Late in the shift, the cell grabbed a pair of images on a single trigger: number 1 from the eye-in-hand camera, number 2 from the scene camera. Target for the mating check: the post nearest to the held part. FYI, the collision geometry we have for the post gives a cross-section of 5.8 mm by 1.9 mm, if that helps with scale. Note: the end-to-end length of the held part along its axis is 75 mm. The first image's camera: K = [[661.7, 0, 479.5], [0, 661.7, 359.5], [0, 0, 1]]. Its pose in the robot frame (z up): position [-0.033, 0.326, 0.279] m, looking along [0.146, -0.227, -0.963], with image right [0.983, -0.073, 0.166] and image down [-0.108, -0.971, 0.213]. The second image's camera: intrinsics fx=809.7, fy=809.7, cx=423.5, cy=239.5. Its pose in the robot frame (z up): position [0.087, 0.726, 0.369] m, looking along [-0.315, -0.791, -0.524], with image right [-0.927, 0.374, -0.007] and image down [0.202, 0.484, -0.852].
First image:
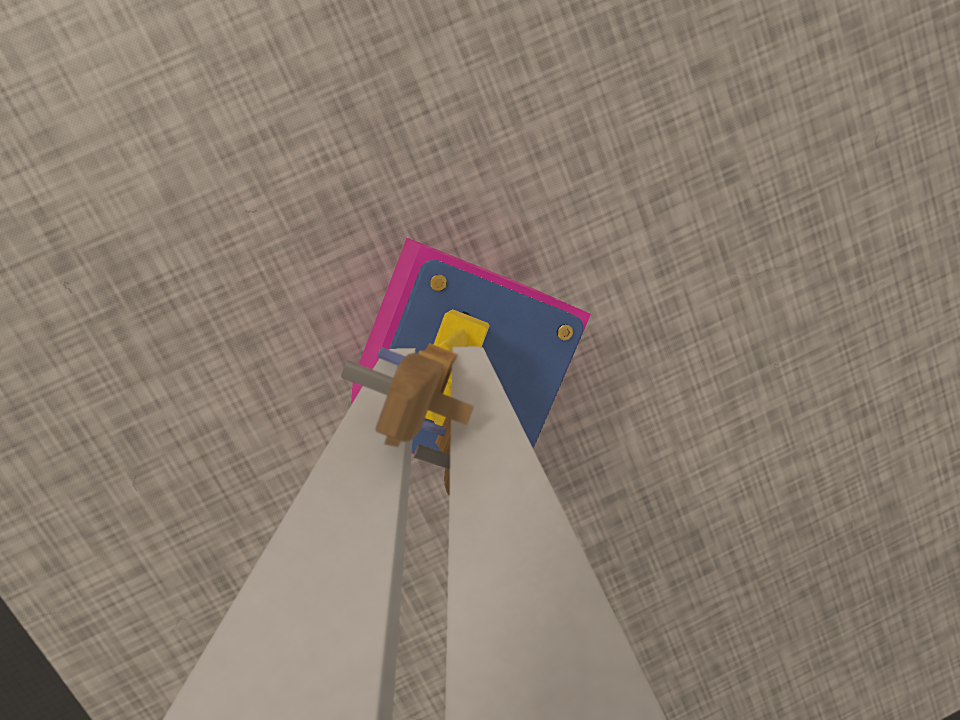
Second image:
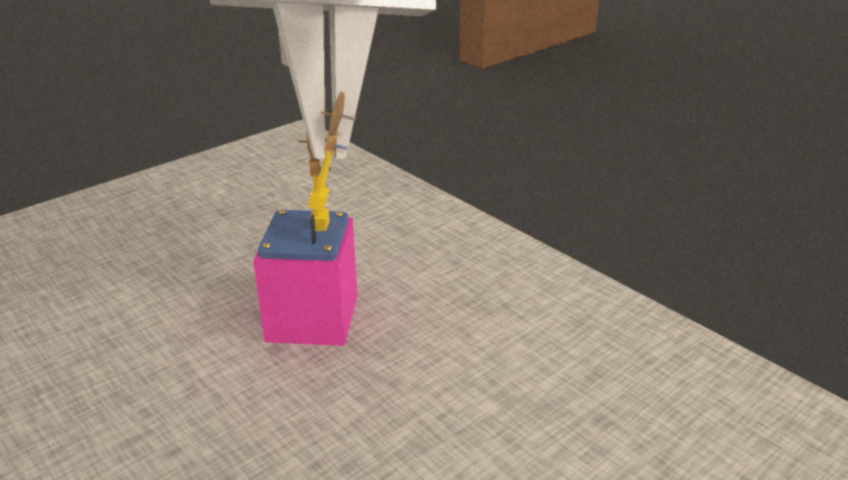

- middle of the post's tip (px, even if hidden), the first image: (472, 333)
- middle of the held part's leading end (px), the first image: (460, 343)
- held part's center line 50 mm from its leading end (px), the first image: (425, 380)
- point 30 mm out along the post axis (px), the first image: (494, 358)
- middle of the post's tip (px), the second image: (312, 216)
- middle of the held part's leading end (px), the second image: (317, 204)
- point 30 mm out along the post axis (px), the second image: (308, 173)
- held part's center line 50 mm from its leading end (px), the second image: (333, 132)
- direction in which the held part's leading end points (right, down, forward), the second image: [-0.25, 0.83, 0.49]
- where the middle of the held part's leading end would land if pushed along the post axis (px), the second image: (318, 214)
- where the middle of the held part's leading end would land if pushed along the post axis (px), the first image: (456, 337)

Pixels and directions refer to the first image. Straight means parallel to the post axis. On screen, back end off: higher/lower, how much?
Higher, 4°

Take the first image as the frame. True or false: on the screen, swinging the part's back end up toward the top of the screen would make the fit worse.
True

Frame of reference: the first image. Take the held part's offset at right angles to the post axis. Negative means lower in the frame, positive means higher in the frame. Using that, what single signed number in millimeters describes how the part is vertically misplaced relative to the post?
-1.0 mm

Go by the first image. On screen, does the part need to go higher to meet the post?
Yes

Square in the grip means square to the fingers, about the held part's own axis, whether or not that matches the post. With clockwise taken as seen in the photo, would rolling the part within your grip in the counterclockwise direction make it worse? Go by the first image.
No

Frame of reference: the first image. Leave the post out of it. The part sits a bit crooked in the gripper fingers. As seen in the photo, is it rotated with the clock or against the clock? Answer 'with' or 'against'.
with

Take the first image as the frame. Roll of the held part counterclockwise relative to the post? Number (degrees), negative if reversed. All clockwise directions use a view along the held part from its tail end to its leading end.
1

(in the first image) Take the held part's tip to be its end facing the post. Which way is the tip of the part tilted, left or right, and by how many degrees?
Right, 15 degrees

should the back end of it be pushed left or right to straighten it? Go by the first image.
right
